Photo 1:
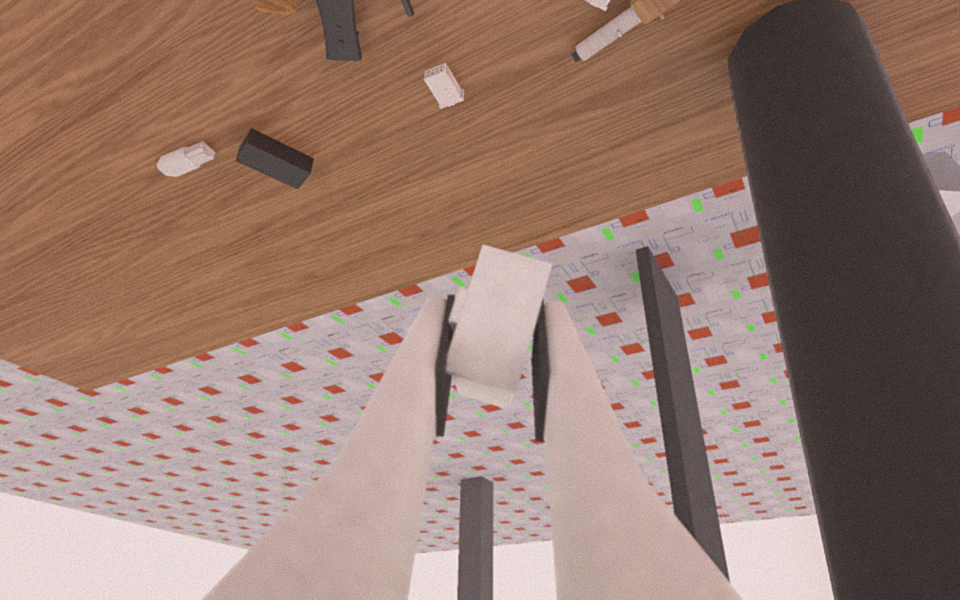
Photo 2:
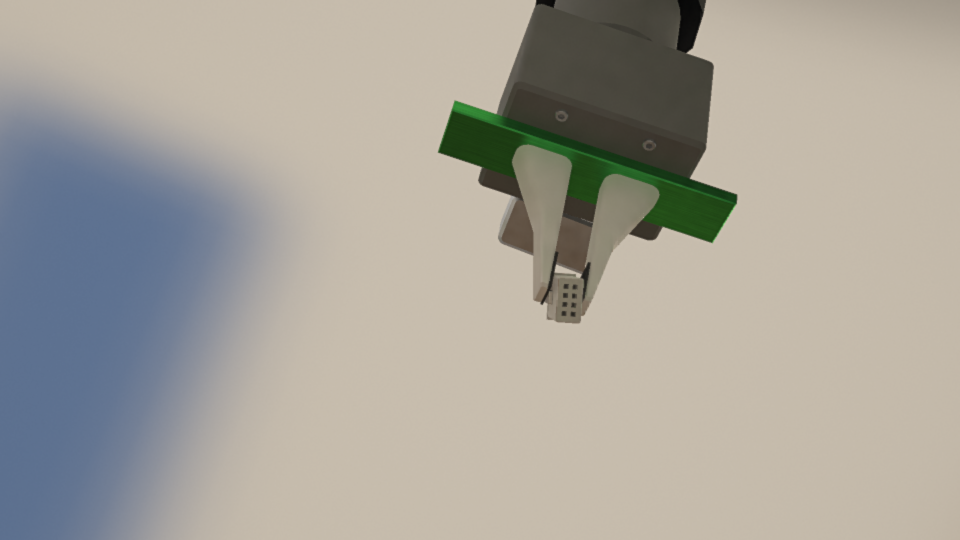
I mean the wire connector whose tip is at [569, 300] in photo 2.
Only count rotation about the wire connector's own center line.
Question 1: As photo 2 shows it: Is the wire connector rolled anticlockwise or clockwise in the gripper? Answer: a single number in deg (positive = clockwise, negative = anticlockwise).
-14

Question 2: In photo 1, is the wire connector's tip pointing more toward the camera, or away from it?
Away

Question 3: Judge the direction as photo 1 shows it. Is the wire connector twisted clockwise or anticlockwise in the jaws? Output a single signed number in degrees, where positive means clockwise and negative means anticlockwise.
14

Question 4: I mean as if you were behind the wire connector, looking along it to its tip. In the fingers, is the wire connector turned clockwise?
Yes
